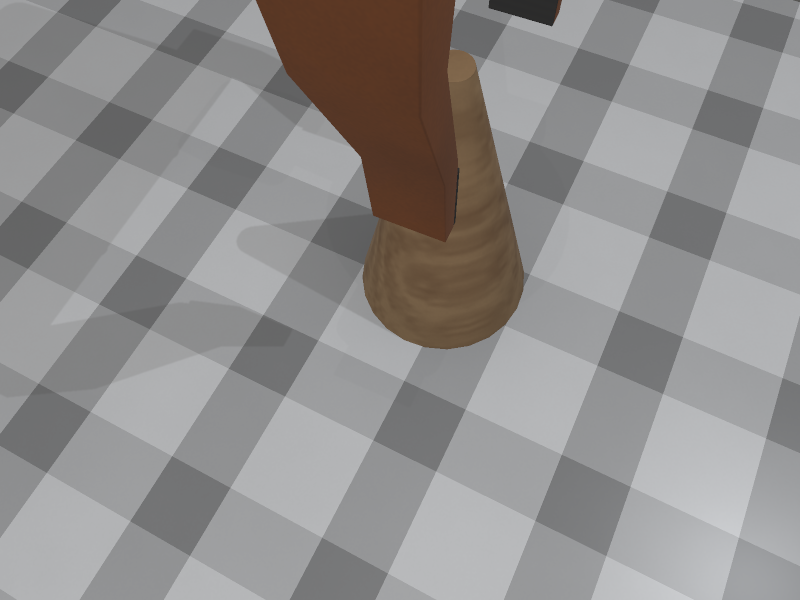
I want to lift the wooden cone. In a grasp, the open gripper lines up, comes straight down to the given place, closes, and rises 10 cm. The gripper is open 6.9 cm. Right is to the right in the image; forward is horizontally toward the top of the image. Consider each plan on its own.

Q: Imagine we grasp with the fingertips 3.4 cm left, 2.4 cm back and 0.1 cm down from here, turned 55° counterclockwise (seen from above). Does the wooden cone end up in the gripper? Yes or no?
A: No

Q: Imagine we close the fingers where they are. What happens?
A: It's held firmly, and lifts cleanly.

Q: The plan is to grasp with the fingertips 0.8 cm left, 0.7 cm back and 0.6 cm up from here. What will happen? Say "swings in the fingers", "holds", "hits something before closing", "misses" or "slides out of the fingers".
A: holds

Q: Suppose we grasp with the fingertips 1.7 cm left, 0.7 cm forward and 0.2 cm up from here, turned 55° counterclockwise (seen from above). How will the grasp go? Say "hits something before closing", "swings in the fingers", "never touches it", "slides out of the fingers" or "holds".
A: holds

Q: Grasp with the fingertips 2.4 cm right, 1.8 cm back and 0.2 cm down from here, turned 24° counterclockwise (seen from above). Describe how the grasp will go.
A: The fingers miss it, and close on air.

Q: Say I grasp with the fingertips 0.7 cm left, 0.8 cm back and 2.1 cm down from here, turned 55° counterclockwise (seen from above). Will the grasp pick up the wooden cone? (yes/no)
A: yes

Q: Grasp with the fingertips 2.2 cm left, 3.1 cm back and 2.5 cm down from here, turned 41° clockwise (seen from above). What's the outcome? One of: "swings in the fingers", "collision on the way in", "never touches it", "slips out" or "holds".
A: collision on the way in

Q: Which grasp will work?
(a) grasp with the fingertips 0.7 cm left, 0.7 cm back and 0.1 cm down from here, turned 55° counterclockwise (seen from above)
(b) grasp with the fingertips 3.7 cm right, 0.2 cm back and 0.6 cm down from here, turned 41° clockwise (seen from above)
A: (a)

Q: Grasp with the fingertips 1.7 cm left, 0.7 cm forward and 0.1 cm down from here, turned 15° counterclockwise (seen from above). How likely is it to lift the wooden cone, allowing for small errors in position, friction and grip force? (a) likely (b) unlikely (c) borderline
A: c
